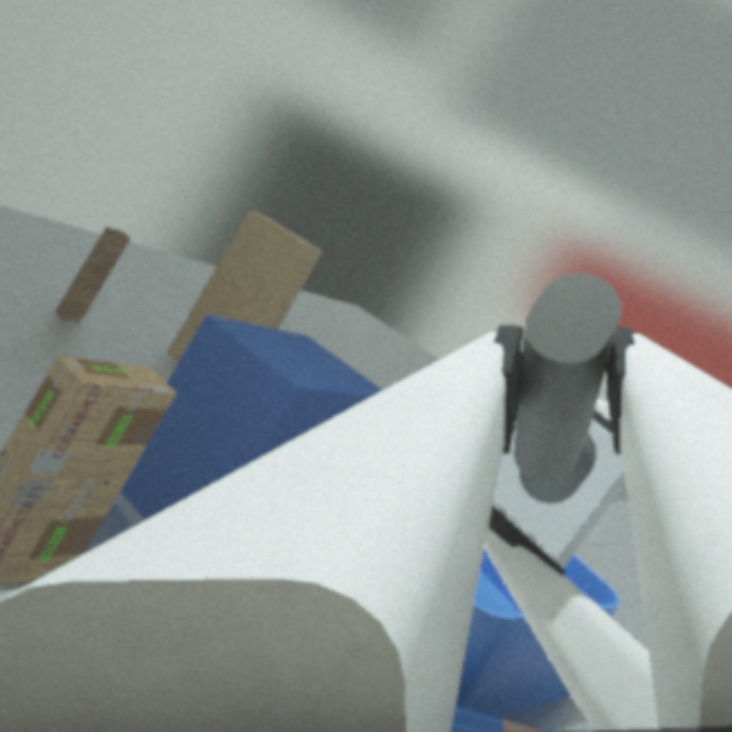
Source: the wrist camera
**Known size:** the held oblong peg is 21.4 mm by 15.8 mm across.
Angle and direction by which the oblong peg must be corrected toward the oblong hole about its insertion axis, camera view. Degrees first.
11° clockwise

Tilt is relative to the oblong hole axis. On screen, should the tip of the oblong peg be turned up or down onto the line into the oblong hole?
up

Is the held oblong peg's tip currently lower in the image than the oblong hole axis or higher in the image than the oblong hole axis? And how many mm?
Lower, 2.6 mm

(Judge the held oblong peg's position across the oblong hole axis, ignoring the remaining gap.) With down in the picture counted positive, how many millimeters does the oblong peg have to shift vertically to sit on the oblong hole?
-2.6 mm

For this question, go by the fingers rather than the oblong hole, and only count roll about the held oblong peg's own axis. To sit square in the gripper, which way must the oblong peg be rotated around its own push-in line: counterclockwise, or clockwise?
It must be rotated counterclockwise, by 27 degrees.

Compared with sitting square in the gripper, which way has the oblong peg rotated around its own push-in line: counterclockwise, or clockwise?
It has rotated clockwise, by 27 degrees.

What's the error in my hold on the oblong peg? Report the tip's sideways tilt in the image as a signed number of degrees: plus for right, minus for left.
-4°

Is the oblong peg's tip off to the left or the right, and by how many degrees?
The left, 4°

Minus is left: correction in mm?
1.9 mm

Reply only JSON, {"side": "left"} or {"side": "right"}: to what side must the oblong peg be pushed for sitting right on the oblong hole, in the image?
{"side": "right"}

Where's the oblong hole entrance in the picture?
(558,461)

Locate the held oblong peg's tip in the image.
(551,442)

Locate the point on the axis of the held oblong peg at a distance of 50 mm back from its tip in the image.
(571,332)

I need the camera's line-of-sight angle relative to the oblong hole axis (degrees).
14°

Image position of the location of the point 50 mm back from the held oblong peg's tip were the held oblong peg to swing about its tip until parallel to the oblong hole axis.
(550,366)

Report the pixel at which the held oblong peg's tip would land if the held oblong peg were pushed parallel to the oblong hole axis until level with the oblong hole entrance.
(551,470)
